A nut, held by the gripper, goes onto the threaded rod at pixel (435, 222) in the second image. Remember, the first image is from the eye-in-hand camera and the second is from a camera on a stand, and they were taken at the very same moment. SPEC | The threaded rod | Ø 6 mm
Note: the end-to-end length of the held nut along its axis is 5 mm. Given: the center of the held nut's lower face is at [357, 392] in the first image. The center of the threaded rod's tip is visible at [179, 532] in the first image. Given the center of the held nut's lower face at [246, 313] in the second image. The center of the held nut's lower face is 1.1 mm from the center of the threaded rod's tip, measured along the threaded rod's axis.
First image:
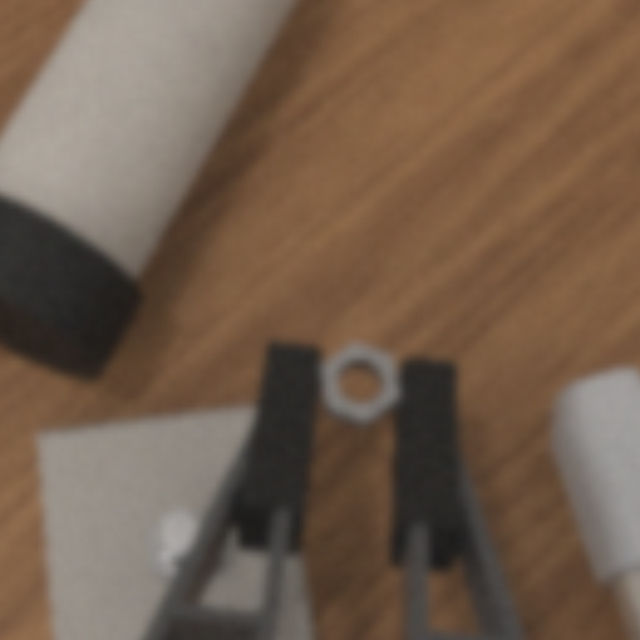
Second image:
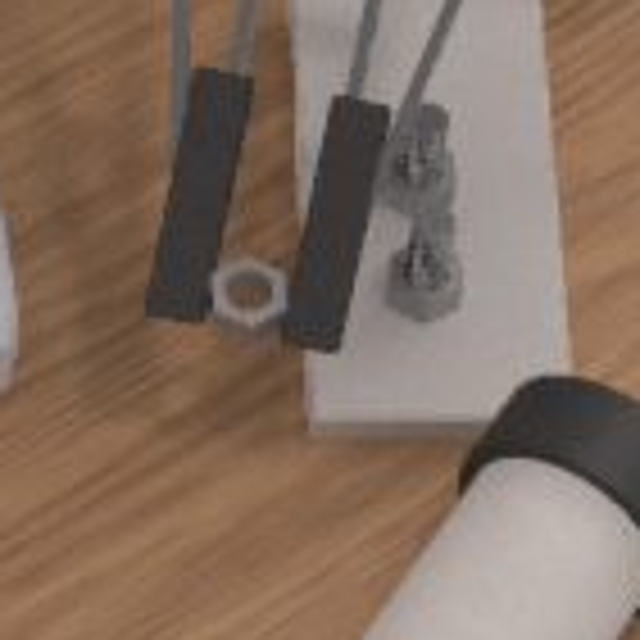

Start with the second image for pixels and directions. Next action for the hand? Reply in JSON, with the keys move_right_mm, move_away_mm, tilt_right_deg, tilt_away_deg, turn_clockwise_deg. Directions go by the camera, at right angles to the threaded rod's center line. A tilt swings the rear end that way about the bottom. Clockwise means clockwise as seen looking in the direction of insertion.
{"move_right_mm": 22.9, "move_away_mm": 19.4, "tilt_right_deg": 0, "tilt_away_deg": 0, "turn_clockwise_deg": 0}
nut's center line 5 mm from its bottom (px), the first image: [360, 381]
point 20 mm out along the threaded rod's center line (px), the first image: [168, 502]
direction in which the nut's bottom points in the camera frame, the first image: [-0.07, 0.31, 0.95]
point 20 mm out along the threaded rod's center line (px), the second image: [451, 131]
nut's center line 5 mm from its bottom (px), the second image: [249, 291]
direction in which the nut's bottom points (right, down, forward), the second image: [-0.04, 0.48, 0.88]
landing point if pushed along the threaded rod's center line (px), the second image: [246, 318]
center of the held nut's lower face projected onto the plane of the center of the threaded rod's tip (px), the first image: [357, 394]
